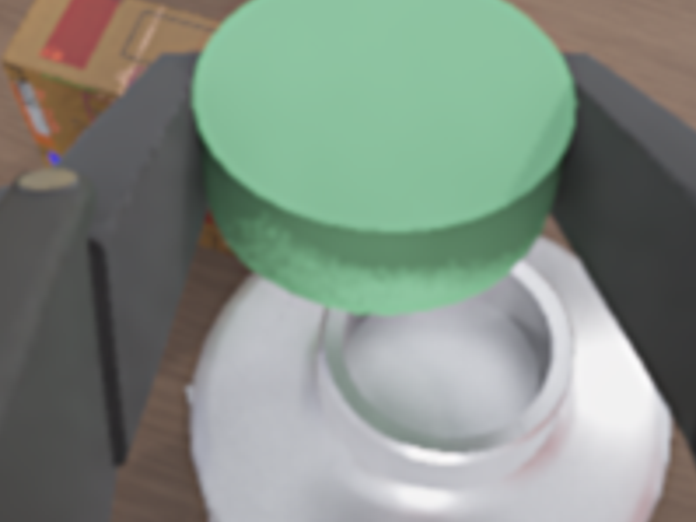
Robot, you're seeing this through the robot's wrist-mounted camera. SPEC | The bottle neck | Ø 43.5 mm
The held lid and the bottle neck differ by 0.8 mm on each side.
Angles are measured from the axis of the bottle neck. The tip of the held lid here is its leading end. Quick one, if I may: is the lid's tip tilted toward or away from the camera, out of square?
Toward

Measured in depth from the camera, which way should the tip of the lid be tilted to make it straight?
Away from the camera

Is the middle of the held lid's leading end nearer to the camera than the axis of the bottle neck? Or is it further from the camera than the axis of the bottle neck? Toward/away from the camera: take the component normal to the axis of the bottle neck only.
further

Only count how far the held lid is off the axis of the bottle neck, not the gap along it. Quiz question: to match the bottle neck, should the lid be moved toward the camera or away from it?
Toward it

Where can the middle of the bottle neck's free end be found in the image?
(449, 339)

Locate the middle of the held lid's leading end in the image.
(379, 170)

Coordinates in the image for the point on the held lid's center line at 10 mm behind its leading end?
(383, 118)

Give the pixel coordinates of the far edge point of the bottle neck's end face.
(460, 238)

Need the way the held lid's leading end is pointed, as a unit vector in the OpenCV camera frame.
[0.00, 0.69, 0.72]

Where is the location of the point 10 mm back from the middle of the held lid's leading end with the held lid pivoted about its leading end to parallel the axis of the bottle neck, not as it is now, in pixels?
(383, 121)
